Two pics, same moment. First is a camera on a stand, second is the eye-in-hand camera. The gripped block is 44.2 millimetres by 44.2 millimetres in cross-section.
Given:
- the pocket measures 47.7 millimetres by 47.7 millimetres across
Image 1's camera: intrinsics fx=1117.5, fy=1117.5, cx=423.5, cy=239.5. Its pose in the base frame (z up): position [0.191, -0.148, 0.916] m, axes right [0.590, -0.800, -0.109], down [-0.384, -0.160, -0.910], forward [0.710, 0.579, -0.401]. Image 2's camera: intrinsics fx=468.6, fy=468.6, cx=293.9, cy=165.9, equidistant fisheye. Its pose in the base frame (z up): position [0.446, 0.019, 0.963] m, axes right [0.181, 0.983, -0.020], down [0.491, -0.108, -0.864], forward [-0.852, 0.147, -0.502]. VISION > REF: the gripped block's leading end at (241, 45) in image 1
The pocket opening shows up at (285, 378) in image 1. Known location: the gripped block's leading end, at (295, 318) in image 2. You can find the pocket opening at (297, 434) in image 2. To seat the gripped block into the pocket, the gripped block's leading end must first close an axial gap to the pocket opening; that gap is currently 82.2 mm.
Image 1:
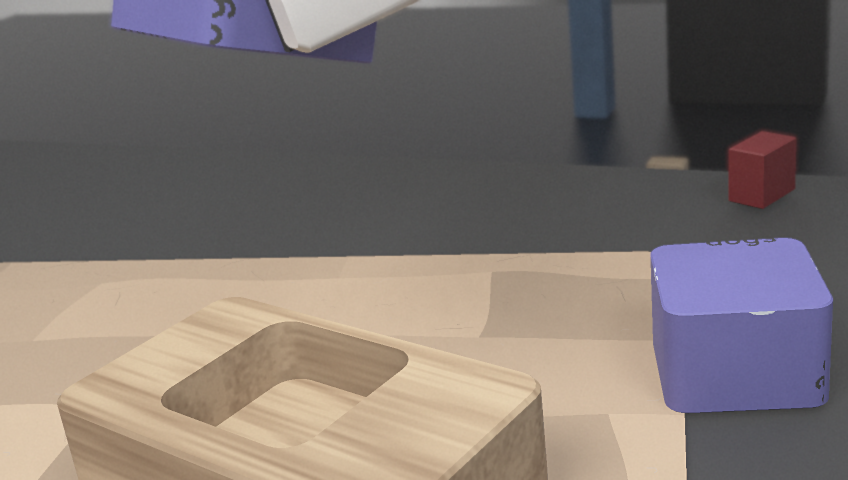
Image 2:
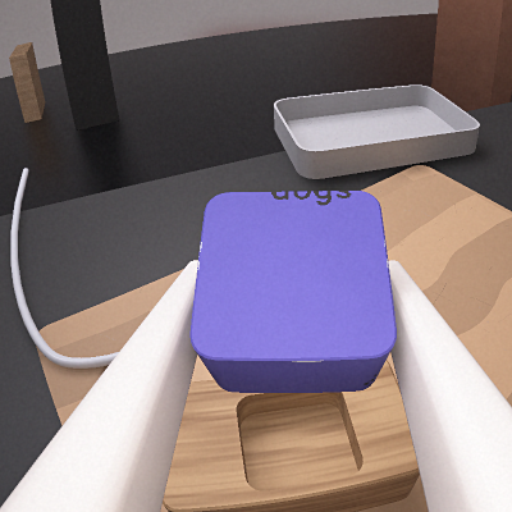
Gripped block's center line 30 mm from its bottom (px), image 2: (292, 269)
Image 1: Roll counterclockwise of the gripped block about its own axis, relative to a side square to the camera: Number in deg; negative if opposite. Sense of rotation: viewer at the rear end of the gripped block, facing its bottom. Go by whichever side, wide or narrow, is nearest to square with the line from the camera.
34
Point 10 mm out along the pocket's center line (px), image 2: (296, 423)
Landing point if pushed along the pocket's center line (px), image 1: (299, 369)
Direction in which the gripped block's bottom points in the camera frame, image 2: [0.02, 0.65, 0.76]
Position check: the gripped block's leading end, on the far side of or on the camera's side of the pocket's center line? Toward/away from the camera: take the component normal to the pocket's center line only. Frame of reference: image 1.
Far side
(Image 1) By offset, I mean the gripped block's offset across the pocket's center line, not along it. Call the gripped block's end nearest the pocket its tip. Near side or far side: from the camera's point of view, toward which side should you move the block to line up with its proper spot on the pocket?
Near side
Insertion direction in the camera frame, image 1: [0.11, 0.91, 0.40]
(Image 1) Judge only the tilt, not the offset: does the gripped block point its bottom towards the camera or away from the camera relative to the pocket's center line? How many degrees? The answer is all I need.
Towards, 10°
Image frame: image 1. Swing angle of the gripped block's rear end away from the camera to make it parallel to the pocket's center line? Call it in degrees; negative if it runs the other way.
-10
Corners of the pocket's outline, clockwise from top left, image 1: (148, 401), (281, 316), (420, 355), (291, 454)
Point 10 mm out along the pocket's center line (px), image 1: (279, 342)
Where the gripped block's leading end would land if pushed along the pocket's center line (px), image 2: (298, 444)
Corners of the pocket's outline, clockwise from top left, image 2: (234, 397), (338, 380), (367, 472), (247, 493)
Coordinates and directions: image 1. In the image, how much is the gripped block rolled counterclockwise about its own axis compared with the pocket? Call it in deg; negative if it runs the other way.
-11
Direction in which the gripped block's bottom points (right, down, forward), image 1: [-0.13, 0.97, 0.18]
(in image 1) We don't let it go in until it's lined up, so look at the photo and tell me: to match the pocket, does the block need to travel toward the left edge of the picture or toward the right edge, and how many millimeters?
Toward the left edge, 4 mm
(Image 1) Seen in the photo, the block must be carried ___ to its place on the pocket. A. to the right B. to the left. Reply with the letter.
B
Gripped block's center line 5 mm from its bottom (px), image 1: (244, 22)
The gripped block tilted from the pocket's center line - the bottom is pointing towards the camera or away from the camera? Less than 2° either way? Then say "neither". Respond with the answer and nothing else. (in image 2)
Away
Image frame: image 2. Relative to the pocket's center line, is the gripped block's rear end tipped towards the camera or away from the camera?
Towards
